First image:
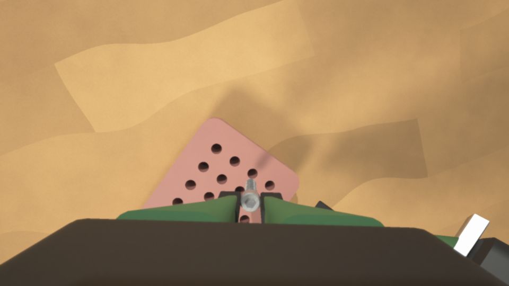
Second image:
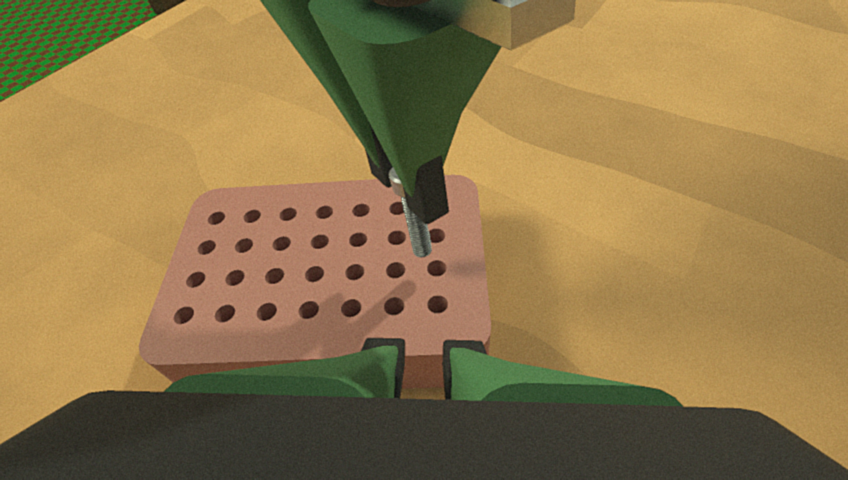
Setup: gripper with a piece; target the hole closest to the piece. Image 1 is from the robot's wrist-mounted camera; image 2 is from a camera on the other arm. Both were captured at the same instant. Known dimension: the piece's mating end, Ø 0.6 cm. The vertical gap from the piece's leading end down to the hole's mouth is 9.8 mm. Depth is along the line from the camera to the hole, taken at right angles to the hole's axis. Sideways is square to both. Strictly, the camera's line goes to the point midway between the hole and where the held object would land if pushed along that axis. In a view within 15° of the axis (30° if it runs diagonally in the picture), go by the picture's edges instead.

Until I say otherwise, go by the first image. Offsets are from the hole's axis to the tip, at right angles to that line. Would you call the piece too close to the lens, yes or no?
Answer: No
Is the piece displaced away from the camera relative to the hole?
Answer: Yes
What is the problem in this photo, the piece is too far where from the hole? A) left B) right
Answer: A
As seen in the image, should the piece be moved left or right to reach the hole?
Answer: Right
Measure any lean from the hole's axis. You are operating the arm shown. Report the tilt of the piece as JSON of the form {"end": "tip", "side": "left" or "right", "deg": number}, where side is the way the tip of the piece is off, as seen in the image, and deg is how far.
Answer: {"end": "tip", "side": "right", "deg": 6}
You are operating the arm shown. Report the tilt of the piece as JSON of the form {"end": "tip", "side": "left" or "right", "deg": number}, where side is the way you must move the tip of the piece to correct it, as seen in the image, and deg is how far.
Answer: {"end": "tip", "side": "left", "deg": 6}
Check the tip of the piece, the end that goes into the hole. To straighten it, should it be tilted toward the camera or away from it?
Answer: Toward the camera
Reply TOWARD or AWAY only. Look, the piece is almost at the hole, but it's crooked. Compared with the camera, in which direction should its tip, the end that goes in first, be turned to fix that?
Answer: TOWARD
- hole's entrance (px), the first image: (252, 173)
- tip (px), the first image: (250, 183)
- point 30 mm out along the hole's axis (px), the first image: (259, 189)
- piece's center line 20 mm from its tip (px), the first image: (250, 194)
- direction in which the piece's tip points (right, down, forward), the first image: [0.01, -0.11, 0.99]
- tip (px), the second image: (422, 251)
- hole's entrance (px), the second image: (436, 268)
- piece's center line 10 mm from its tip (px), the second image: (418, 228)
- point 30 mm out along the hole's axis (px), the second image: (430, 206)
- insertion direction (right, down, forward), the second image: [0.08, 0.61, 0.79]
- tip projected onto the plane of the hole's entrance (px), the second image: (425, 268)
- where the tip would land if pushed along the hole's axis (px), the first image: (249, 178)
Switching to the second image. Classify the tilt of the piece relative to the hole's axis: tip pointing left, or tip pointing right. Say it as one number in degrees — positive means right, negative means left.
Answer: 3
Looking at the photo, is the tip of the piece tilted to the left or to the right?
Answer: To the right.
